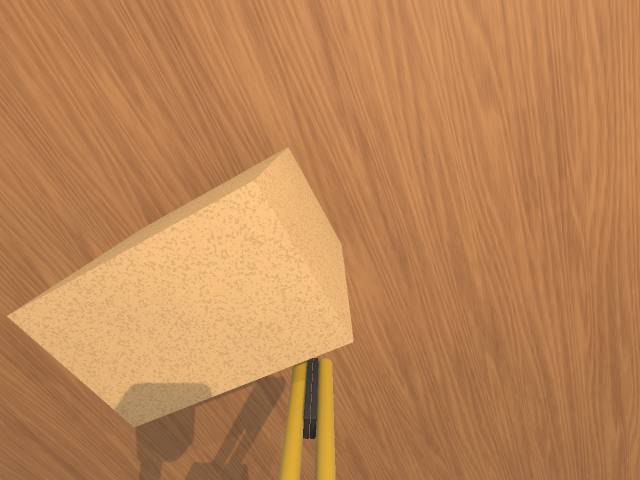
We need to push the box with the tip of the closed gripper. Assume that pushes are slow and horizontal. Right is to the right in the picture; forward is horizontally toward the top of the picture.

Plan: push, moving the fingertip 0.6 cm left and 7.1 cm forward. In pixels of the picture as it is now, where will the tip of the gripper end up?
(295, 233)

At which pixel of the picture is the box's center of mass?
(220, 270)

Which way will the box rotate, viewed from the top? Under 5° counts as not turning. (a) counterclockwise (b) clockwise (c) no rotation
a
